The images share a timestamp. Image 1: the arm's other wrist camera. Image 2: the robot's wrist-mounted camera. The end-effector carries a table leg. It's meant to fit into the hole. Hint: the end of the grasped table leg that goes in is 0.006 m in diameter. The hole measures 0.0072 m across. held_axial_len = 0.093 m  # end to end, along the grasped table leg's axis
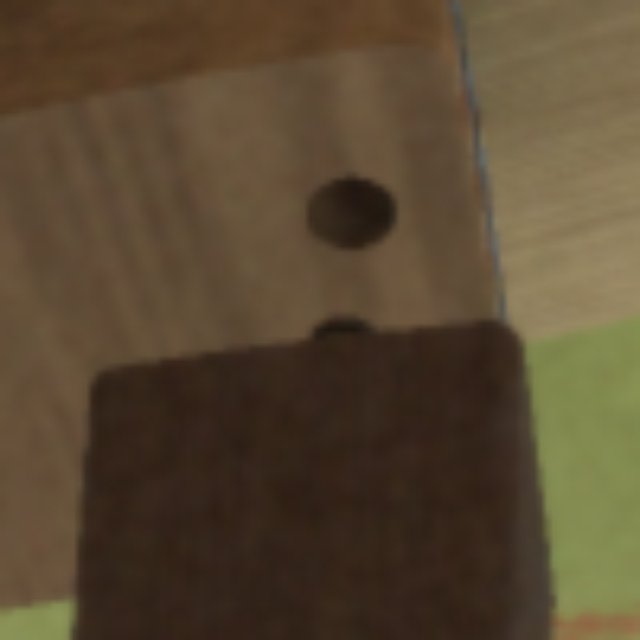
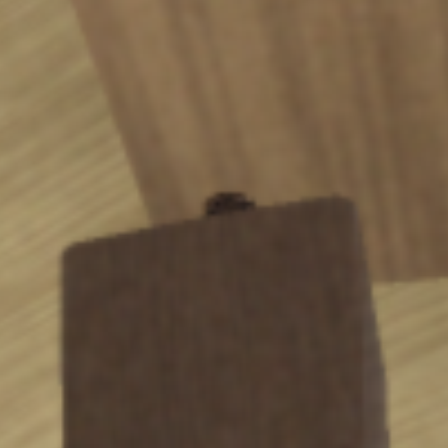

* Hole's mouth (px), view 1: (351, 213)
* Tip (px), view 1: (345, 343)
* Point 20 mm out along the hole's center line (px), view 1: (354, 362)
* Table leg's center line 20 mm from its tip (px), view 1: (335, 511)
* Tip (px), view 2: (230, 213)
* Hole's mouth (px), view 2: (229, 214)
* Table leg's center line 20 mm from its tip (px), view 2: (233, 331)
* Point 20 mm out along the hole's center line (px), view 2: (225, 322)
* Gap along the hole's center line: 8.7 mm
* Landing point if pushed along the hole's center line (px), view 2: (232, 170)
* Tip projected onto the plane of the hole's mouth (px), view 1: (344, 281)

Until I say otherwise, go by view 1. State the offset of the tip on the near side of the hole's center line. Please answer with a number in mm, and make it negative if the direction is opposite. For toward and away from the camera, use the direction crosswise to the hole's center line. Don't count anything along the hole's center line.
-6.9

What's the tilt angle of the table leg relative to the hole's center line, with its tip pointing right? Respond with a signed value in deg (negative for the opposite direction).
2

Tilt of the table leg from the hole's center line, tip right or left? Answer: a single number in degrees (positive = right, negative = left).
2
